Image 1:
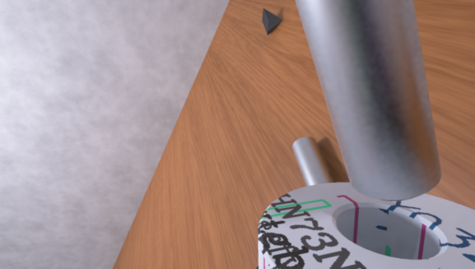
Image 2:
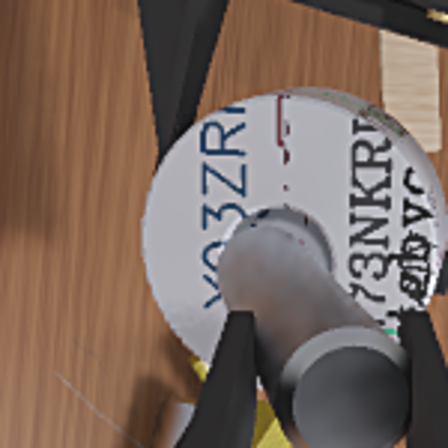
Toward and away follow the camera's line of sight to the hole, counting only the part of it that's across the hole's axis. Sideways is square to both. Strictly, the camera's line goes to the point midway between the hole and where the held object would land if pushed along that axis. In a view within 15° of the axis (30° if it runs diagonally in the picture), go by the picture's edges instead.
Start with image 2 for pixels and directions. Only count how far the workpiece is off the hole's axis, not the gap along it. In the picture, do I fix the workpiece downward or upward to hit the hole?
Fix it downward in the picture.
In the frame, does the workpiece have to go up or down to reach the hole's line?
It has to go down in the frame.
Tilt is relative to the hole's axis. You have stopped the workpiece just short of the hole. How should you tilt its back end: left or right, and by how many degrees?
Left, 21.9°
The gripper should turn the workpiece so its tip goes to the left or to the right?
So the tip goes to the right.
